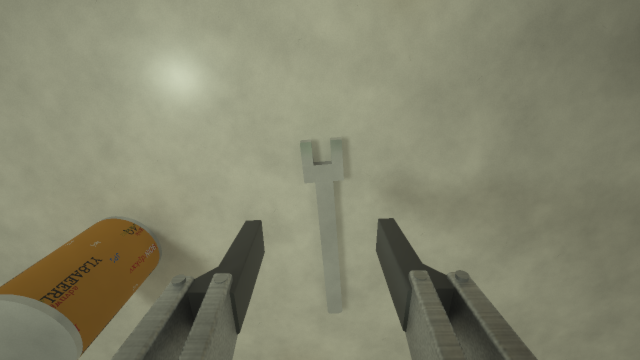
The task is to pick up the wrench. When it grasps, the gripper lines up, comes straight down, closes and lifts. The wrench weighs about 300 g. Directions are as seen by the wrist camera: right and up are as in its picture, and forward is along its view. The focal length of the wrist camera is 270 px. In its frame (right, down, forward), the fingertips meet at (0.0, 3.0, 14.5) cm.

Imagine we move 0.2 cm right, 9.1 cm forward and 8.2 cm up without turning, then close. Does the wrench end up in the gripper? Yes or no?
No

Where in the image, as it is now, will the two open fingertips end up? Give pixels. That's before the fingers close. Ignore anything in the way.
(287, 120) and (356, 119)

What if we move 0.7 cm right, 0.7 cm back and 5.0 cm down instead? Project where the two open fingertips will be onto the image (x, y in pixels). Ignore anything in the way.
(275, 336) and (394, 334)

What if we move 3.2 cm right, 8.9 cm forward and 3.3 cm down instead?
(322, 253) and (392, 252)

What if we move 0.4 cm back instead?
(262, 238) and (378, 236)
